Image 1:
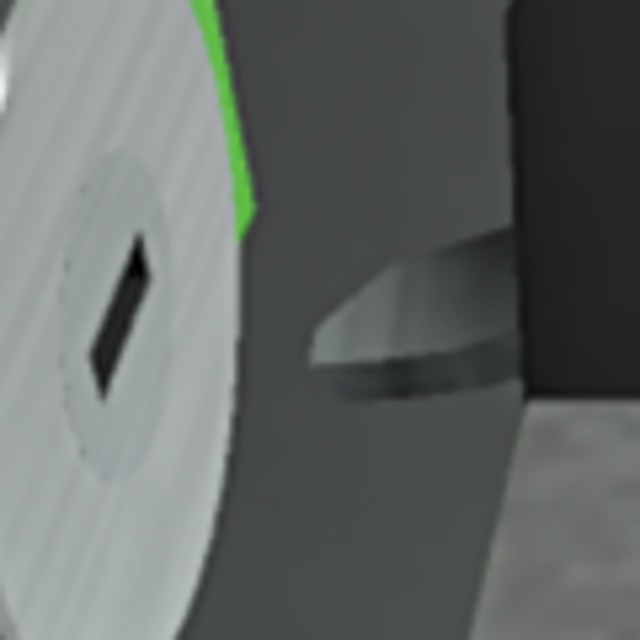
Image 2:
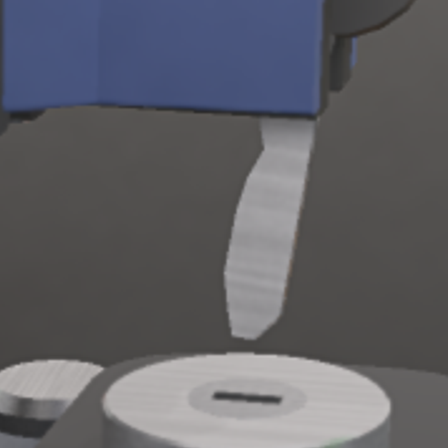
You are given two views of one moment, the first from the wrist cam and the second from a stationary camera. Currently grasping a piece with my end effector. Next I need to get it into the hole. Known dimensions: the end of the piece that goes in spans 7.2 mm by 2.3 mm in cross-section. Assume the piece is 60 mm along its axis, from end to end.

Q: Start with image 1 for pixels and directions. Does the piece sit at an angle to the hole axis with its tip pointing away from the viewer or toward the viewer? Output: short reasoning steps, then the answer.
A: If it were straight, the piece would be seen about 75° from end-on
It's seen about 67° from end-on
Its tail end leans 75 - 67 = 8° toward the viewer, so its tip points away from the viewer
=> away

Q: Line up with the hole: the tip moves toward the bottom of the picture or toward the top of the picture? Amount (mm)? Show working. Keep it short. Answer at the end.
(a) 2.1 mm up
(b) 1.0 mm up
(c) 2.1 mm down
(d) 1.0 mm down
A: Tip at x=327, y=366, hole at x=119, y=315
Gap along the axis ≈ 7.8 mm
Pushed straight in, it lands at x=133, y=366
Its miss has a component of 51.7 px toward the bottom of the picture
Scale that way ≈ 25.11 px/mm
Offset = 51.7 / 25.11 = 2.1 mm
=> a

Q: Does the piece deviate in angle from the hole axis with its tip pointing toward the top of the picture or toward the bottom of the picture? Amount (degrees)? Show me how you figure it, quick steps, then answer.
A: Tip at x=327, y=366
10 mm back along its center line: x=555, y=289
If it were straight, that would be at x=575, y=364
The difference has a component of 75.2 px toward the top of the picture
At about 25.04 px/mm, that's 75.2 / 25.04 = 3.0 mm
Its tail end leans asin(3.0 / 10) = 17° that way, so its tip points toward the bottom of the picture
=> down, 17°

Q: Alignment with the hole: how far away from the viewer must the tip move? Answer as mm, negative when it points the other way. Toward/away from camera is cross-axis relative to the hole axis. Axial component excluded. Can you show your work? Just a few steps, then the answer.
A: Image 1: tip at x=327, y=366, hole at x=119, y=315
Image 2: tip at x=243, y=337, hole at x=247, y=398
Let g be the gap along the axis, d the offset away from image 1's camera, and s the offset downward in image 1
s ≈ 2.1 mm
In image 1 it looks 7.9 mm out along the axis: 0.95 g + 0.32 d = 7.9
In image 2 it looks -0.6 mm across the axis (right is positive): 0.6 d - 0.8 s = -0.6
Solving: g = 7.7 mm, d = 1.8 mm
=> -1.8
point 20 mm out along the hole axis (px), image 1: x=623, y=312
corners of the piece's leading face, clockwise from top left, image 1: x=316, y=328, x=344, y=367, x=338, y=403, x=310, y=364
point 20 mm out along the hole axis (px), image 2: x=252, y=221
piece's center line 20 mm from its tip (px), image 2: x=277, y=156
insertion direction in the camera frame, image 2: [-0.04, 0.99, 0.16]
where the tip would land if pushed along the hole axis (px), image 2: x=241, y=406
